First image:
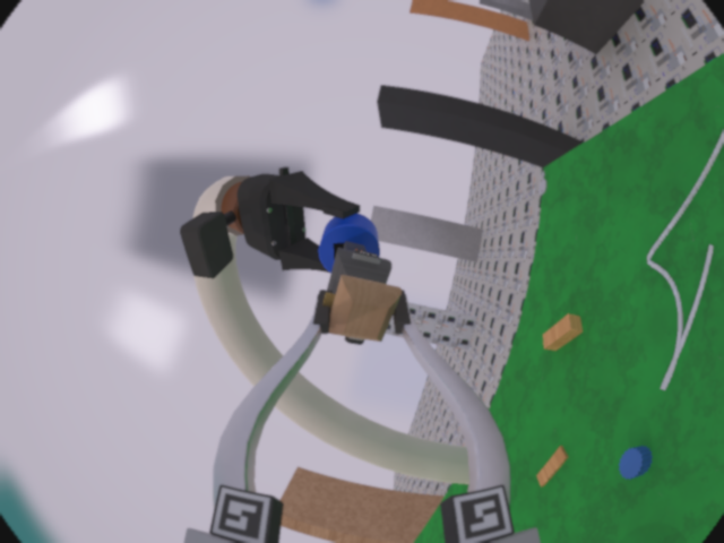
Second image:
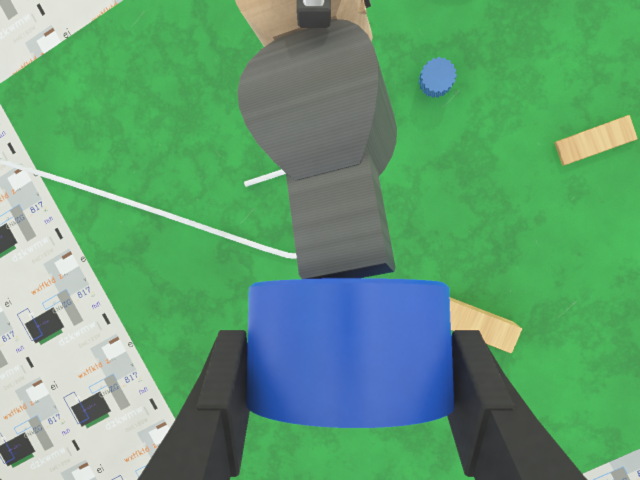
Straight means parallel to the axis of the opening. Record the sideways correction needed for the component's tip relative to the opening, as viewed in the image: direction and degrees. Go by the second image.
Left, 8.3°
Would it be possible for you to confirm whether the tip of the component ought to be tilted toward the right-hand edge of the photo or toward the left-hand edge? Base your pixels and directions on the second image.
It ought to be tilted toward the left-hand edge.
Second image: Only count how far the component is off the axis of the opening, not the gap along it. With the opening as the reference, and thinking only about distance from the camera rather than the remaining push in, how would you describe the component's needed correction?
Closer to the camera
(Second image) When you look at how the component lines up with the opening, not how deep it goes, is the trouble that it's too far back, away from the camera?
Yes
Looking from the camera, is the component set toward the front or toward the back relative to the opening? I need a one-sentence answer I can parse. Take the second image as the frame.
It is set toward the back.
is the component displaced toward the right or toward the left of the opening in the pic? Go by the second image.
toward the left
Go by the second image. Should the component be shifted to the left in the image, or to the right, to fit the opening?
It should be shifted to the right.
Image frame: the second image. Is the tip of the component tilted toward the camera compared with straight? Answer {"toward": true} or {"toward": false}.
{"toward": true}
